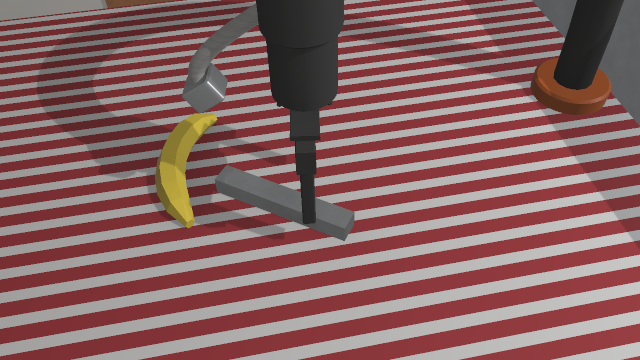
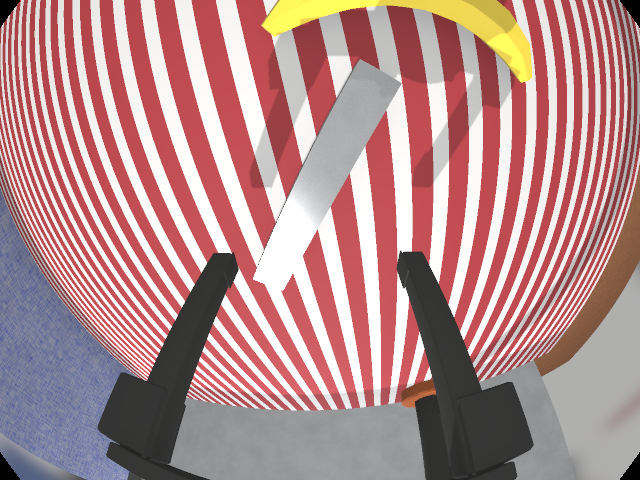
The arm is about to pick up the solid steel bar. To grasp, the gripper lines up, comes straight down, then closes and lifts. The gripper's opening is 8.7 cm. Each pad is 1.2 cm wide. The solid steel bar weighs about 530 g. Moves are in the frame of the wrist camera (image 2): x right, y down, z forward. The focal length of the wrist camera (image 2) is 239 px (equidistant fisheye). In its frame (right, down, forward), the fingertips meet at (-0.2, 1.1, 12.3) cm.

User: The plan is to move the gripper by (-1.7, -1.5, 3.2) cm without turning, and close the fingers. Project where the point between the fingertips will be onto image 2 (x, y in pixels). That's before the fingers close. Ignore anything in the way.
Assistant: (290, 234)

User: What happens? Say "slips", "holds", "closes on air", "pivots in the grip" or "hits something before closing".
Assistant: pivots in the grip

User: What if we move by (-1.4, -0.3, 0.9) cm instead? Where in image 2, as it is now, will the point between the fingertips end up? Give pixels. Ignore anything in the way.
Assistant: (290, 254)

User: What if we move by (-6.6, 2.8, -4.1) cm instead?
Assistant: (160, 330)
